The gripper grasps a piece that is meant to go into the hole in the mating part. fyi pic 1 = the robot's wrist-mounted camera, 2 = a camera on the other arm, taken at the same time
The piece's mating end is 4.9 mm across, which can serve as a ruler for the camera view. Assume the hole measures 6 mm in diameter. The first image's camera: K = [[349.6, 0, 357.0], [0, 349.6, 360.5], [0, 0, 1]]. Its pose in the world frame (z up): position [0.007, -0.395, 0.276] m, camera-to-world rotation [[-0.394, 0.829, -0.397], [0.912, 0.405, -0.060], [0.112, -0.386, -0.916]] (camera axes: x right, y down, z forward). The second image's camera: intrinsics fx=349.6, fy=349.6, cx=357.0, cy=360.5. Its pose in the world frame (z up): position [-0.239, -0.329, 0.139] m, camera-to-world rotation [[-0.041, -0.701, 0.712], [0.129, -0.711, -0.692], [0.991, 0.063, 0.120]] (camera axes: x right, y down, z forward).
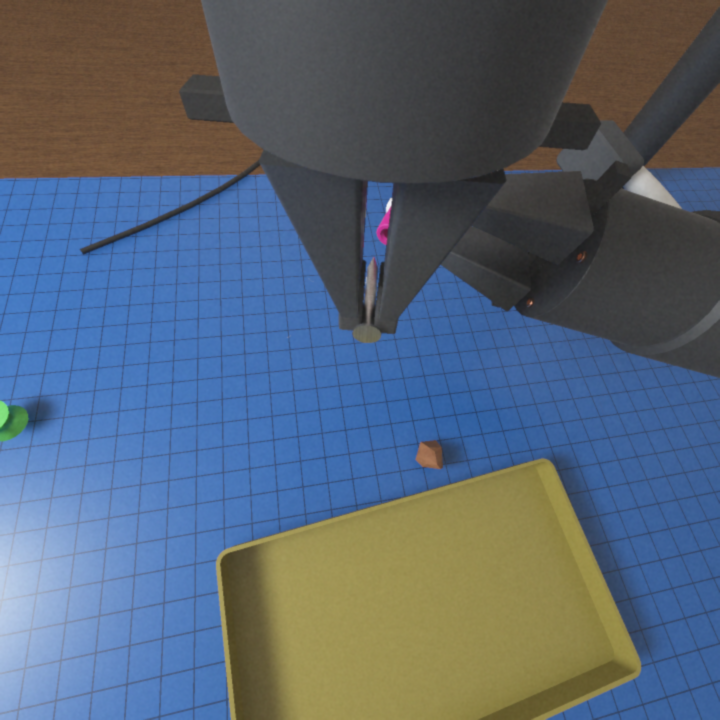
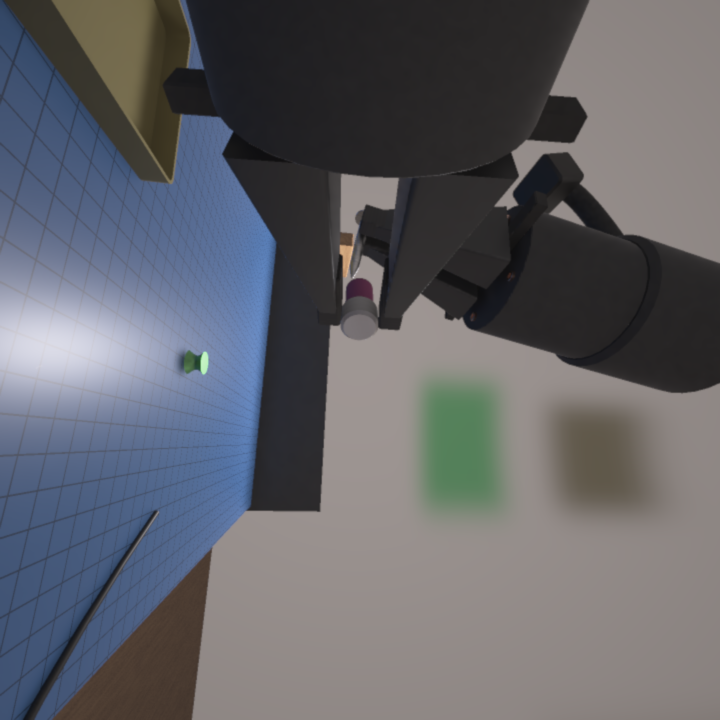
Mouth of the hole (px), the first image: (388,236)
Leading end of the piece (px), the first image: (373,257)
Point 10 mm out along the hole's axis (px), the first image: (380,251)
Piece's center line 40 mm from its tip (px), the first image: (367,329)
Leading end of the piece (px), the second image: (351,278)
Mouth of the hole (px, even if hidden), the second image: (359,289)
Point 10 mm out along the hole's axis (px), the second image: (359,277)
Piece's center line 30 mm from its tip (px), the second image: (361,234)
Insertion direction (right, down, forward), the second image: [0.00, 0.70, -0.72]
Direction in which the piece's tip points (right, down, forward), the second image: [-0.16, 0.86, -0.49]
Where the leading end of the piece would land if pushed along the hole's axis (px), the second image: (351,292)
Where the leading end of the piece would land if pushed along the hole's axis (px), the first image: (383,240)
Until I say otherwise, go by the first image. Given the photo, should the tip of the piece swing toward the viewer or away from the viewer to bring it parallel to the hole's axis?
Toward
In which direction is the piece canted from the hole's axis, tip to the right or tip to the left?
Left
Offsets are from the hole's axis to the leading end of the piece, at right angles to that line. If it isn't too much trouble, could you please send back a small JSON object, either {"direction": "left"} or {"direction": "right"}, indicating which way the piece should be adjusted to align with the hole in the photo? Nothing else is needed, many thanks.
{"direction": "right"}
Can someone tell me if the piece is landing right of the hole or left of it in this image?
It's landing left of it.
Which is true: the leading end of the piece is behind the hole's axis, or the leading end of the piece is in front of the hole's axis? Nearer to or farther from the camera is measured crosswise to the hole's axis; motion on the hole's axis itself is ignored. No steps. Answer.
Behind
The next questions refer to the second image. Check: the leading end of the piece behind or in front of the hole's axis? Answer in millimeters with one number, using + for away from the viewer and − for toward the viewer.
+1.6
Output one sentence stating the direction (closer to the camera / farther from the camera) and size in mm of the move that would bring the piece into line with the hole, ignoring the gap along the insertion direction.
Move it 1.6 mm closer to the camera.
